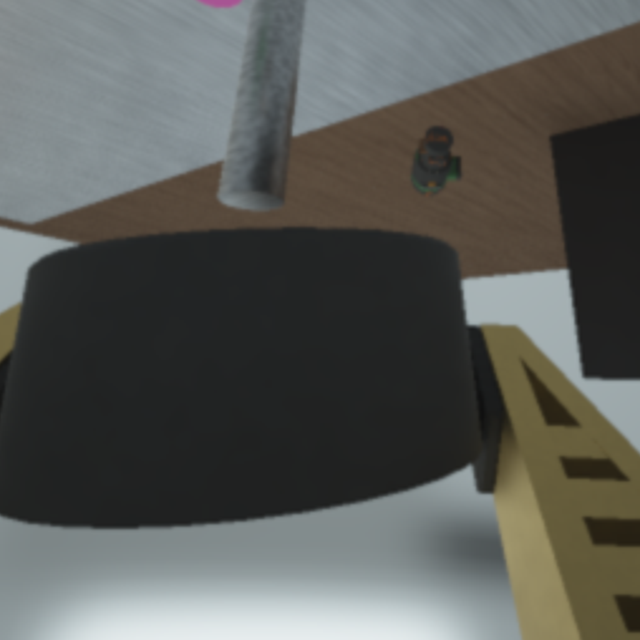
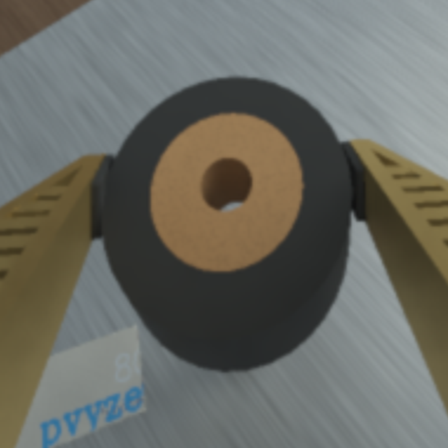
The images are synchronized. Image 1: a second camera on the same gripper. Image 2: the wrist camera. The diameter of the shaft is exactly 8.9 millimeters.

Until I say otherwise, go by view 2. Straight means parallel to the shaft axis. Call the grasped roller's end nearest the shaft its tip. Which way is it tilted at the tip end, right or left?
right

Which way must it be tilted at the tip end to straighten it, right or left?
left

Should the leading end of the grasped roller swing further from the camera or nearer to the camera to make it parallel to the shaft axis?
further
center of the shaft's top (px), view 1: (251, 200)
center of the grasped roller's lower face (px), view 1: (257, 262)
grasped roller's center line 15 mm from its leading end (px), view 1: (254, 395)
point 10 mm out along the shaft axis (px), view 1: (240, 277)
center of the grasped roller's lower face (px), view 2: (236, 227)
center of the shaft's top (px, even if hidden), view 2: (244, 240)
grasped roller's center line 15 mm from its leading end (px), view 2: (229, 196)
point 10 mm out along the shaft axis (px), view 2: (244, 225)
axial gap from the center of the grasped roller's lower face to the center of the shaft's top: 8.0 mm
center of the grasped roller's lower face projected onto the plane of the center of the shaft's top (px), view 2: (236, 238)
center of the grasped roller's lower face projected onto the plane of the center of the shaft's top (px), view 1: (265, 202)

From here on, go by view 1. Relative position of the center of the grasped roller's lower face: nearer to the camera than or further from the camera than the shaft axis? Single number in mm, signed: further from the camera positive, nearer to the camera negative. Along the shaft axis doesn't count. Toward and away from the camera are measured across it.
0.0
